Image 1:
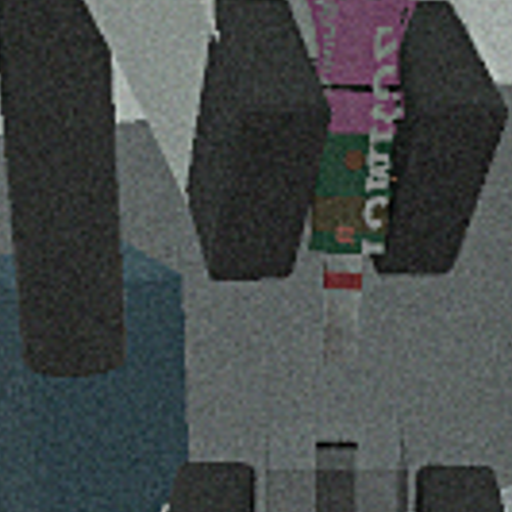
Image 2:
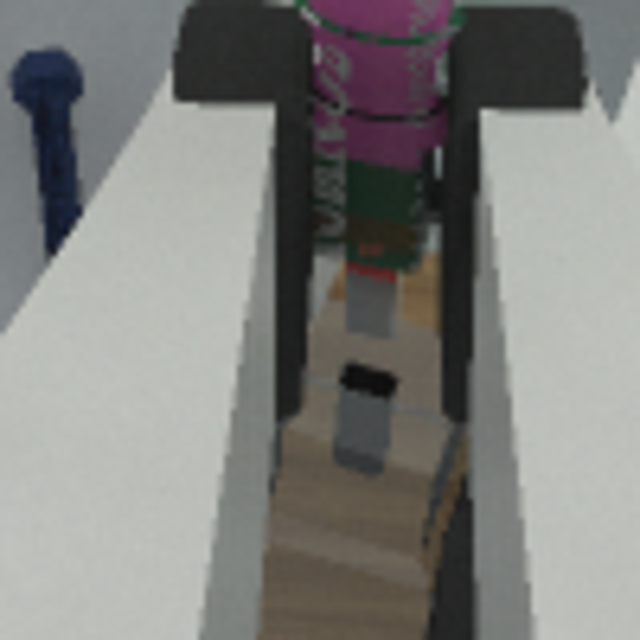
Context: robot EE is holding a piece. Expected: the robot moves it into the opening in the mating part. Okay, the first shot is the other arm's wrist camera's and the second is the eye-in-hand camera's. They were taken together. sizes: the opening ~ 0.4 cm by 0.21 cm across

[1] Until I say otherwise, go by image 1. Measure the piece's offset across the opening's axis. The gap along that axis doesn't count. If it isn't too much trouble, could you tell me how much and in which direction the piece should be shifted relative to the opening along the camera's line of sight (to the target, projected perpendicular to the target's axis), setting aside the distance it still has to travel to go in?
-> 1.0 mm toward the camera
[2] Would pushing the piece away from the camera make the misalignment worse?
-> Yes
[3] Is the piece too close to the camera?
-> No.
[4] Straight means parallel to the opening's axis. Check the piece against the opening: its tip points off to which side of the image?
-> Left
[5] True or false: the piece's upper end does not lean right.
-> false
